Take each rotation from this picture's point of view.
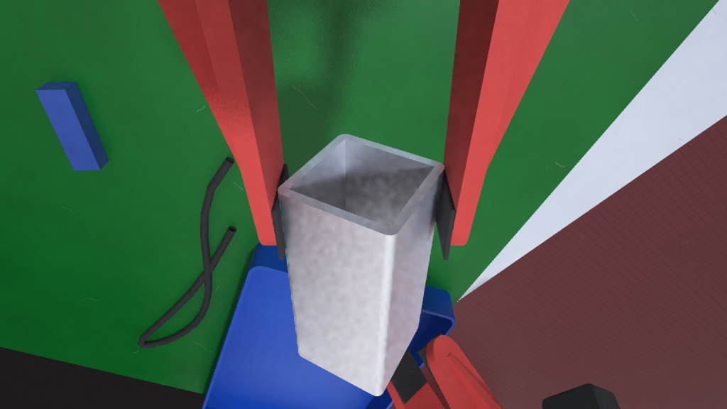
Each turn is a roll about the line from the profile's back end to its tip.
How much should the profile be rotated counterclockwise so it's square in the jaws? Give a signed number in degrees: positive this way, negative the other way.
29

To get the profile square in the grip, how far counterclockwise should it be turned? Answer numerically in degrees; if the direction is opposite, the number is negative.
29
